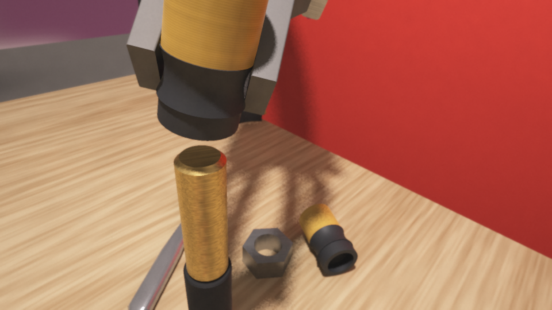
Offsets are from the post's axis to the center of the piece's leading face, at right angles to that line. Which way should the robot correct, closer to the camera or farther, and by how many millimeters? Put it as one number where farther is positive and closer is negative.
-2 mm
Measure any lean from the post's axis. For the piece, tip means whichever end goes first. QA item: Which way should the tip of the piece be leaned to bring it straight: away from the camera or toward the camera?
The tip should be leaned 3° toward the camera.
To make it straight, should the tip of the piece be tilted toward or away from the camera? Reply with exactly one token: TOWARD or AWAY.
TOWARD
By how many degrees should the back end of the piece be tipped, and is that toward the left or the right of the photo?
11°, toward the left.
